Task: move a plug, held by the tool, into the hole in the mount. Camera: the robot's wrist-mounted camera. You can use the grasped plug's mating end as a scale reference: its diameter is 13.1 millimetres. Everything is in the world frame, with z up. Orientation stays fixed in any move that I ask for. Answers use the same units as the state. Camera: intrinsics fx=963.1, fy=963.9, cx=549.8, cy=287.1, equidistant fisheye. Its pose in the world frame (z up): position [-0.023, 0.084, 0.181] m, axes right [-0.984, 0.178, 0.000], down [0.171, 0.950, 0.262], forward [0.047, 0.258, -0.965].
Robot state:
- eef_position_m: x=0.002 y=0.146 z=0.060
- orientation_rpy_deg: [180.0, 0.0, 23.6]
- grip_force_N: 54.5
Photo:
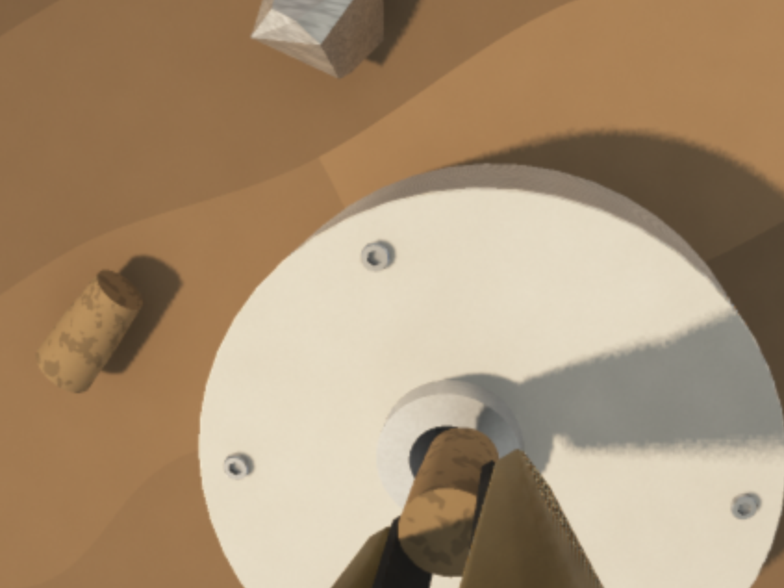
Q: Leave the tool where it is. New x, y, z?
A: x=0.002 y=0.146 z=0.060
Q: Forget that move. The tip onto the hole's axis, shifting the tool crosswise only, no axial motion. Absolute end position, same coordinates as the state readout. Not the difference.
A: x=0.006 y=0.150 z=0.060
